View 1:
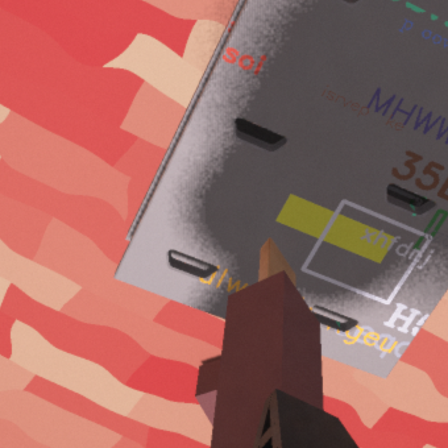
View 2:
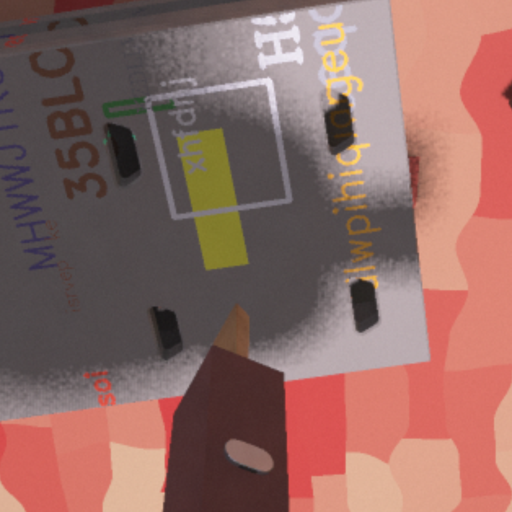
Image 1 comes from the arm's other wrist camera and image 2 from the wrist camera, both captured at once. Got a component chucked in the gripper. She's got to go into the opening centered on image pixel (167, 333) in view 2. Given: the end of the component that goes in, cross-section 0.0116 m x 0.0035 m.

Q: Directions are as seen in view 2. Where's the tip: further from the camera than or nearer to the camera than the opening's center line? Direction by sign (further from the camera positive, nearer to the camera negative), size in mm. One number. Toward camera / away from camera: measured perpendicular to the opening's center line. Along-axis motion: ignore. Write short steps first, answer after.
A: View 2: tip at [230, 330], opening at [167, 333]
View 1: tip at [276, 258], opening at [258, 137]
Let g be the gap along the axis, d the offset away from view 2's camera, and s the offset to the right in view 2
s ≈ 11.7 mm
In view 2 it looks -1.9 mm out along the axis: 0.57 g + 0.82 d - 0.04 s = -1.9
In view 1 it looks 26.1 mm out along the axis: 0.45 g - 0.53 d + 0.72 s = 26.1
Solving: g = 20.5 mm, d = -16.0 mm
Answer: -16.0
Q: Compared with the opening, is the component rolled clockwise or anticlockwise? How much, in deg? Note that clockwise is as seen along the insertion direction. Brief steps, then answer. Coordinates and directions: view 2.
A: Across its tip, its midline runs from [222, 327] to [239, 333]
Matched to the opening, that would run from [221, 331] to [240, 329]
So it's rolled about 35° clockwise
Answer: 35° clockwise
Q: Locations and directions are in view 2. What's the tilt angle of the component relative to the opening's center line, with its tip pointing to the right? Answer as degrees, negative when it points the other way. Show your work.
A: Tip at [230, 330]
30 mm back along its center line: [226, 445]
If it were straight, that would be at [225, 444]
The difference has a component of 0.6 px to the right
At about 6.7 px/mm, that's 0.6 / 6.7 = 0.1 mm
Its back end leans asin(0.1 / 30) = 0° that way
Answer: 0
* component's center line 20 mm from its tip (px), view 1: [274, 317]
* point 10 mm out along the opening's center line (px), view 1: [257, 157]
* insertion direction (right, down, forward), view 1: [-0.04, -0.45, 0.89]
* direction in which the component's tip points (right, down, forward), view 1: [-0.03, -0.44, 0.90]
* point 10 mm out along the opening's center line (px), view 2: [163, 363]
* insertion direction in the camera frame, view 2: [-0.03, -0.44, 0.90]
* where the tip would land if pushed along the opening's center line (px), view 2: [233, 270]
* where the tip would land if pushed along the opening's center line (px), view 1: [277, 209]
